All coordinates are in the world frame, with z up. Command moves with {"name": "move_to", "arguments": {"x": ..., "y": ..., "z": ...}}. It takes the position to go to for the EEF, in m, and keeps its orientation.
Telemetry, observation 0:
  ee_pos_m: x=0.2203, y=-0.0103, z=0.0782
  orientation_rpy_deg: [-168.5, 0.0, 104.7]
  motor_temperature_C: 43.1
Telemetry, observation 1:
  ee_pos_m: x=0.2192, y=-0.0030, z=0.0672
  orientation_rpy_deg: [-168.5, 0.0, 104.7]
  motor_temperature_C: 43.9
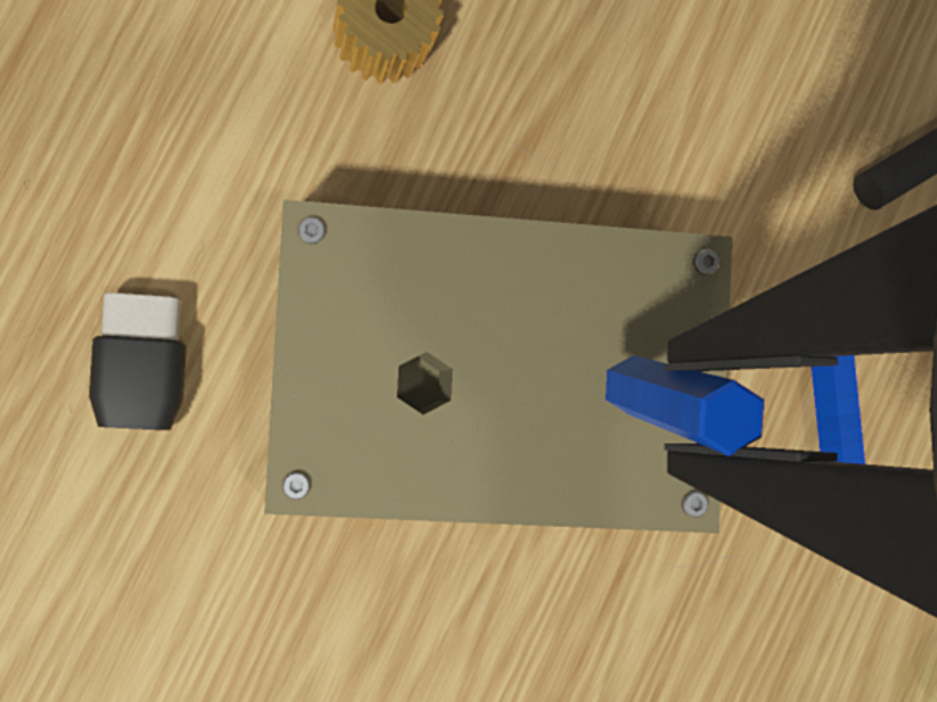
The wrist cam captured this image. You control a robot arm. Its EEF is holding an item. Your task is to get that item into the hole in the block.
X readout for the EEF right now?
0.2192 m
